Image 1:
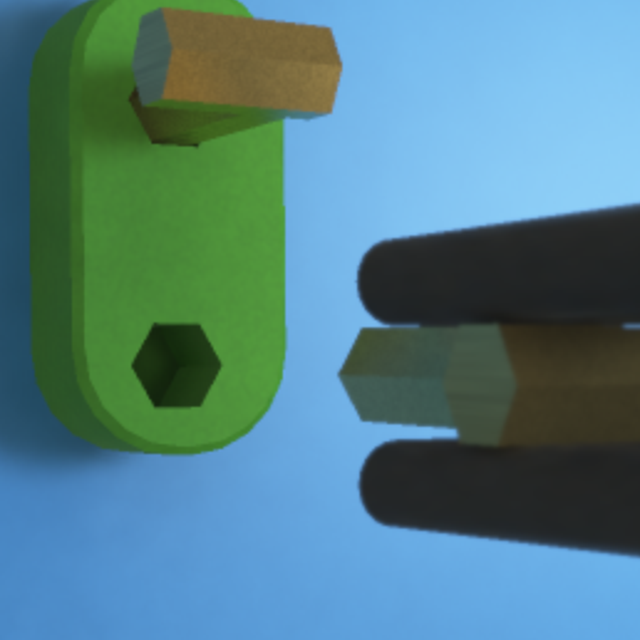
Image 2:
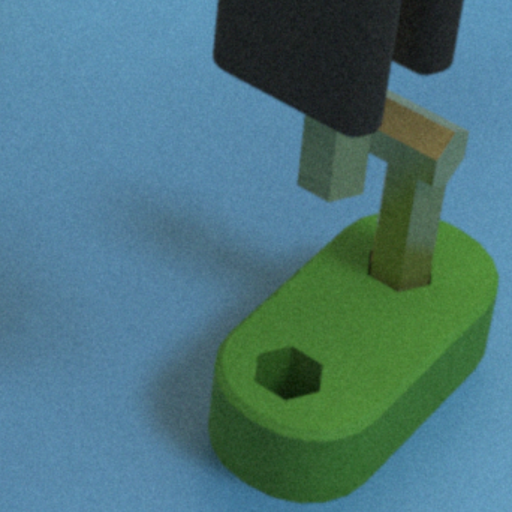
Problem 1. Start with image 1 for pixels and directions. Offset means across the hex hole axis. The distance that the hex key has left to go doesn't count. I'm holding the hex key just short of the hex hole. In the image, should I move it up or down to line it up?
up
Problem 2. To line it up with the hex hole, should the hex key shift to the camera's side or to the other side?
the camera's side
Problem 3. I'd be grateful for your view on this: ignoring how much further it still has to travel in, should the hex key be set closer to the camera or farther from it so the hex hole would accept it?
closer
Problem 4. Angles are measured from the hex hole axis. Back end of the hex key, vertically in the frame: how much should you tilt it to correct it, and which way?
2°, up
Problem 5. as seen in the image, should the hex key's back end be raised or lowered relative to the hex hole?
it should be raised.
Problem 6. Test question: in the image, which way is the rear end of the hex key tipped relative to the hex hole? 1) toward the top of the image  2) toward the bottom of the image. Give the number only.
2
